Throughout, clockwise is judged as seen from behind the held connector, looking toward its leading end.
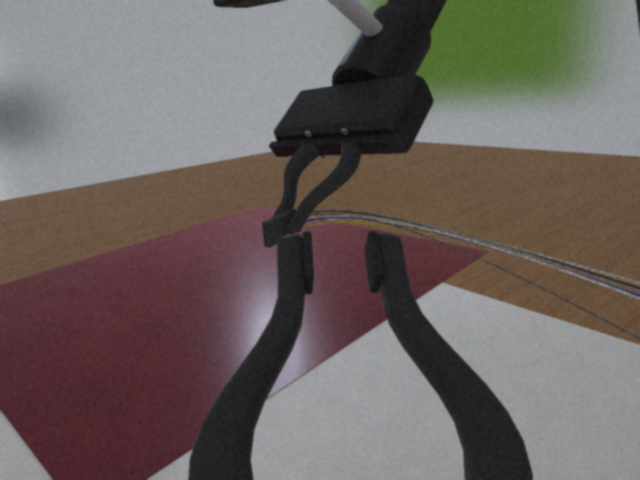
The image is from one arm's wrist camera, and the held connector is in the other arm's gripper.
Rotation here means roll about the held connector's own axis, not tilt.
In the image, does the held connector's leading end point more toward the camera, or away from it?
toward

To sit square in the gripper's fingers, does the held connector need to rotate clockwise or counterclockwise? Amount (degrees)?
clockwise, 8 deg
